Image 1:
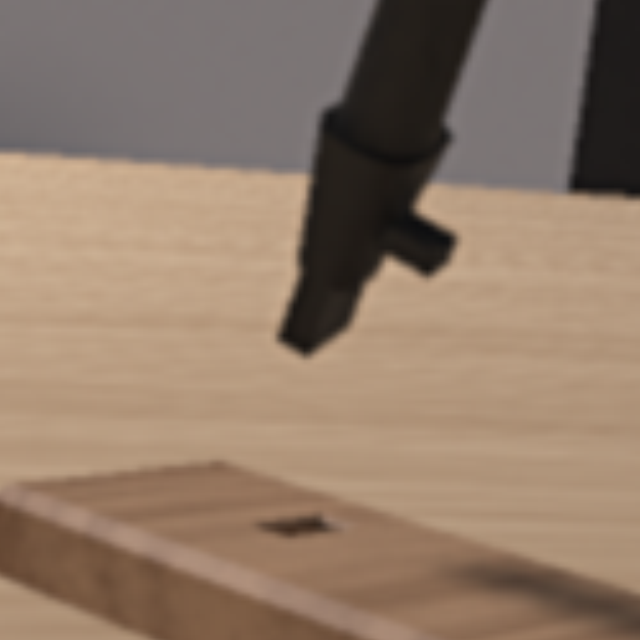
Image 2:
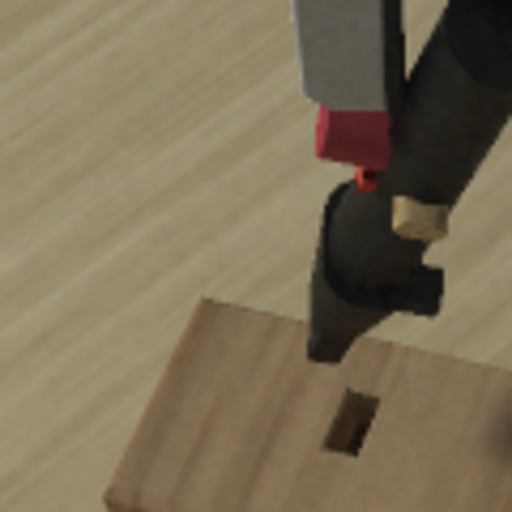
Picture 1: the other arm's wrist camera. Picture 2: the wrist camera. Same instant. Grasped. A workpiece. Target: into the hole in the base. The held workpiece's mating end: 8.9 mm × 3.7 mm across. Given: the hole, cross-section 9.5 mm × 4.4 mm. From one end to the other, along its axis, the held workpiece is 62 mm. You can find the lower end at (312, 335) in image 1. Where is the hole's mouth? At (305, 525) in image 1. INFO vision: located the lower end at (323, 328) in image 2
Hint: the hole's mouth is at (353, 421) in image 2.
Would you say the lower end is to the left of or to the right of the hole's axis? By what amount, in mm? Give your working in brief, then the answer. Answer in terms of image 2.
Lower end at (323, 328), hole at (353, 421)
Gap along the axis ≈ 19.3 mm
Pushed straight in, it lands at (343, 423)
Its miss has a component of 10.7 px left
Scale that way ≈ 7.69 px/mm
Offset = 10.7 / 7.69 = 1.4 mm
Final answer: 1.4 mm left
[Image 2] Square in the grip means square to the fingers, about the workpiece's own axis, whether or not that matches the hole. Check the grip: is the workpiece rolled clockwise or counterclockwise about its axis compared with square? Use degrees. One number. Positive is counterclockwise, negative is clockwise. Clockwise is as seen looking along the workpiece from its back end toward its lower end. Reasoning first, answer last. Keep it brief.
Across its lower end, its midline runs from (309, 326) to (338, 331)
Square in the fingers, that would run from (309, 326) to (338, 330)
So it's rolled about 2° clockwise
Final answer: -2
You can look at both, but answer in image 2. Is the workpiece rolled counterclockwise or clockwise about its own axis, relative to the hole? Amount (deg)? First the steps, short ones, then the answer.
Across its lower end, its midline runs from (309, 326) to (338, 331)
Matched to the hole, that would run from (310, 321) to (337, 335)
So it's rolled about 18° counterclockwise
Final answer: 18 degrees counterclockwise
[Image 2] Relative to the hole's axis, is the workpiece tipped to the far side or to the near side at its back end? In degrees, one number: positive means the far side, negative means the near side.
-20
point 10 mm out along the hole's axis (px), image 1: (315, 429)
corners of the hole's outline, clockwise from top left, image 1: (257, 525), (322, 516), (352, 526), (287, 535)
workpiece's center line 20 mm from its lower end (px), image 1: (375, 158)
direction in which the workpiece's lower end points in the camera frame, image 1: [-0.25, 0.70, 0.67]
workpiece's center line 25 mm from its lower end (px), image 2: (377, 237)
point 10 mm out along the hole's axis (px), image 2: (344, 374)
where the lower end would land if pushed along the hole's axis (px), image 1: (292, 523)
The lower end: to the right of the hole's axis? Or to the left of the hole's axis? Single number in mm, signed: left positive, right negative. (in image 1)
1.4
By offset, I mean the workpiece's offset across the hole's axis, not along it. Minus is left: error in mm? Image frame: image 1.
-1.4 mm
